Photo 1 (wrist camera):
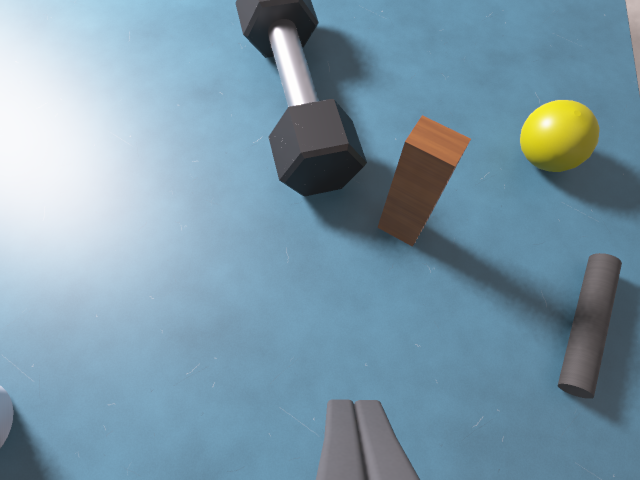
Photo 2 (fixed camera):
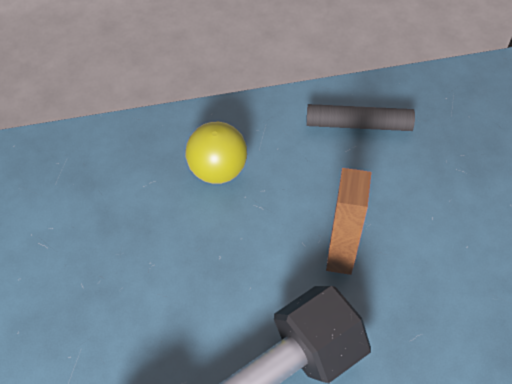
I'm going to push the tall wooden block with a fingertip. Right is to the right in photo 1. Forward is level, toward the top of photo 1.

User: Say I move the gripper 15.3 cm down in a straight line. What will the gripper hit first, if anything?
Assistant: Nothing
